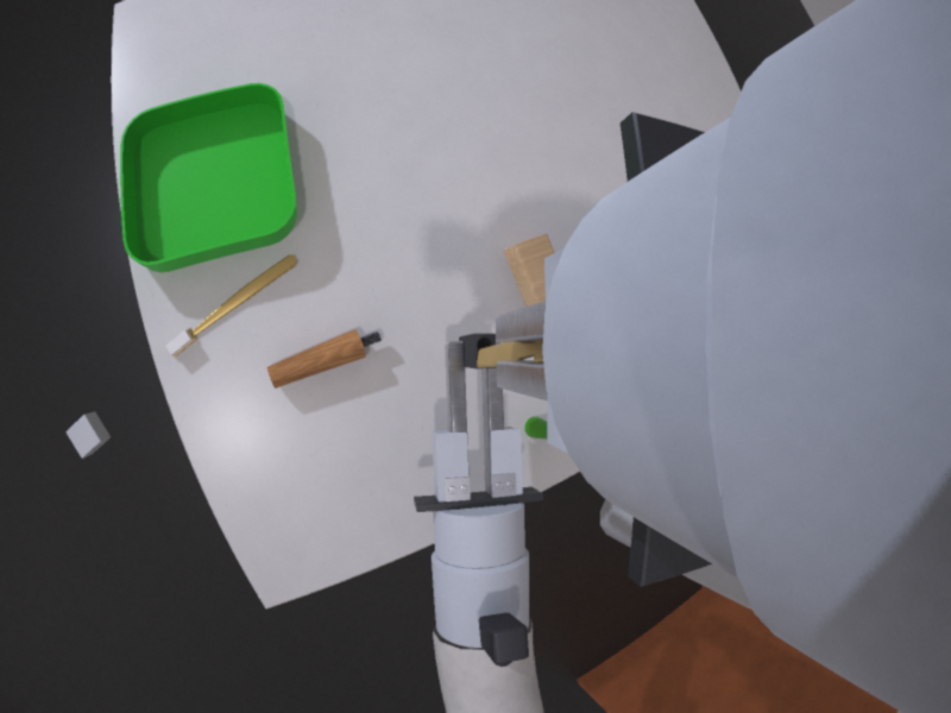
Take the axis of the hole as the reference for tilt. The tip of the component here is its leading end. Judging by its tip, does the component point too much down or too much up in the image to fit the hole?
down
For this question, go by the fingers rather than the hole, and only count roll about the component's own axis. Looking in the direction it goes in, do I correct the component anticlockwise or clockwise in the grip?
anticlockwise
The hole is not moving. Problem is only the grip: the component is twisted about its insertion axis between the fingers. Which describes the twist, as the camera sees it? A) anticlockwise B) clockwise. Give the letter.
B
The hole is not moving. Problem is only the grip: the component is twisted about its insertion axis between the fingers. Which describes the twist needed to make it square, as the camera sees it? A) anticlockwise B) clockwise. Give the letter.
A
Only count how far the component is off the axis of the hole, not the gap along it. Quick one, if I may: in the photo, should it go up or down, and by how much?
Up, 4.8 mm
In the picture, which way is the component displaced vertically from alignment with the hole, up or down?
Down
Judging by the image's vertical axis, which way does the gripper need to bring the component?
Up
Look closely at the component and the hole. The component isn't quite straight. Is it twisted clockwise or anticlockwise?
clockwise
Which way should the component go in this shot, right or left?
It should go right.
